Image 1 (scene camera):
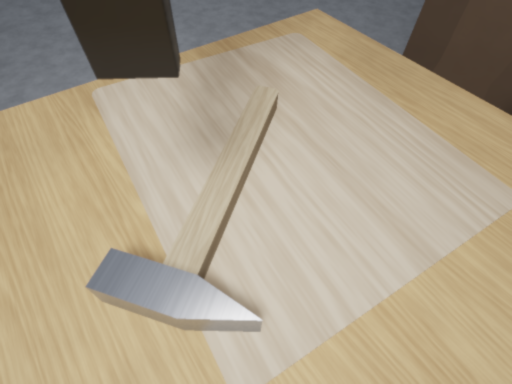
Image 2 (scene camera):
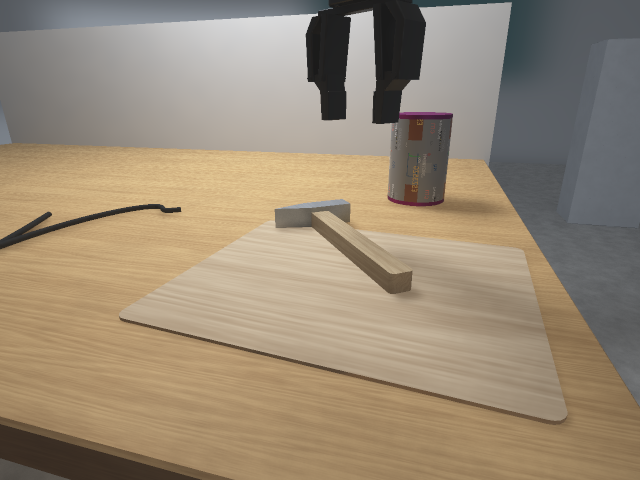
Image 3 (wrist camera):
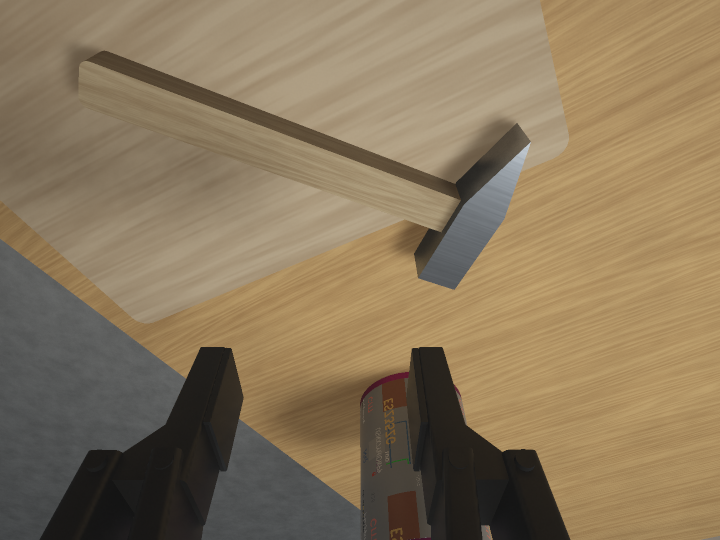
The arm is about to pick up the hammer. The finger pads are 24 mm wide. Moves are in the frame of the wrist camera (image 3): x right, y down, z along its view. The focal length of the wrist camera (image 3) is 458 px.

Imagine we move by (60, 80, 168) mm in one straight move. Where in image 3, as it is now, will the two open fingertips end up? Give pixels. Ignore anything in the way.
(394, 435) and (472, 435)

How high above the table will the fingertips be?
30 mm

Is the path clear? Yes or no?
No

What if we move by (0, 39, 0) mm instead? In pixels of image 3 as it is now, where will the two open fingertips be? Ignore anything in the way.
(238, 502) and (408, 501)

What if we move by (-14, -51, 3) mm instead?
(196, 208) and (363, 208)

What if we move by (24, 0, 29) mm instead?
(323, 355) and (464, 355)

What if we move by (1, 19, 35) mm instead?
(265, 403) and (401, 403)
